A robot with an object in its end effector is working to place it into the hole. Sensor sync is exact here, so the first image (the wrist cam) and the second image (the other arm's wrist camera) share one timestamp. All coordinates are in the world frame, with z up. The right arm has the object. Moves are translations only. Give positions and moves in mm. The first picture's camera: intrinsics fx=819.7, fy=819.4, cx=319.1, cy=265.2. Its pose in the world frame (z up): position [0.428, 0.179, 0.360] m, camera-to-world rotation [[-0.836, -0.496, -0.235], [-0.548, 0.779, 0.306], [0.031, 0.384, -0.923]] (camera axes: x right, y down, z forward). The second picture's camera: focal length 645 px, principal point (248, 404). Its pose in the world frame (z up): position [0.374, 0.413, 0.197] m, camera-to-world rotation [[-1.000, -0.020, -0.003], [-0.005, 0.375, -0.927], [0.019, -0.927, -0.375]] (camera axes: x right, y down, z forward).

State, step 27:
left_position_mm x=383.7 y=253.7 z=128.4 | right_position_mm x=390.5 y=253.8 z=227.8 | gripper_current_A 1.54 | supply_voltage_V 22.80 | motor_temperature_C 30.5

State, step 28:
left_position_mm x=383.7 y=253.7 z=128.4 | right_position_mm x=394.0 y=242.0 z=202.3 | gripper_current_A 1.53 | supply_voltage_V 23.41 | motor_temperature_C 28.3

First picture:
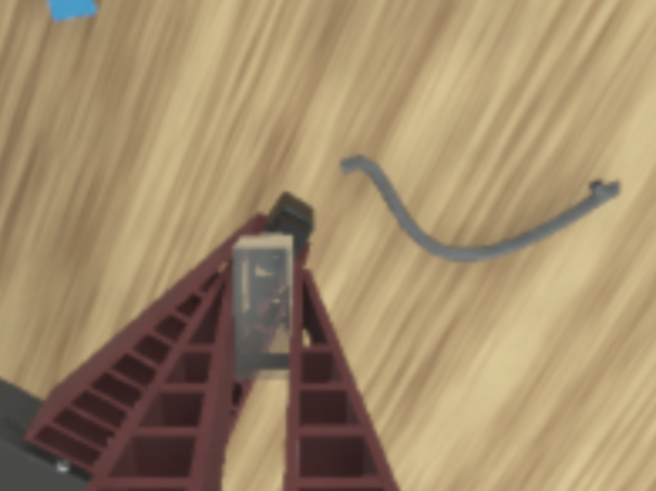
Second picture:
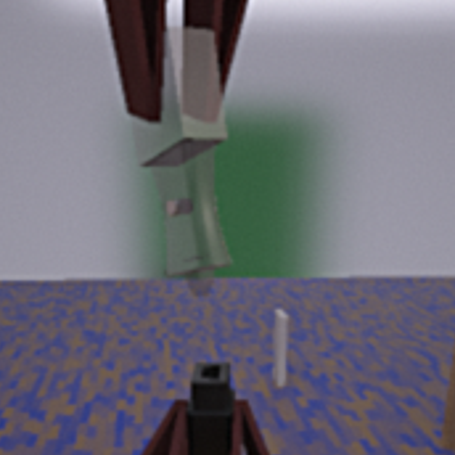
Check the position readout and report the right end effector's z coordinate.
202.3
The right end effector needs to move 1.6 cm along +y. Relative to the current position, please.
x=0.0 y=16.0 z=0.0
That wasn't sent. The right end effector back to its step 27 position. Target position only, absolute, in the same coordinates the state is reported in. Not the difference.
x=390.5 y=253.8 z=227.8
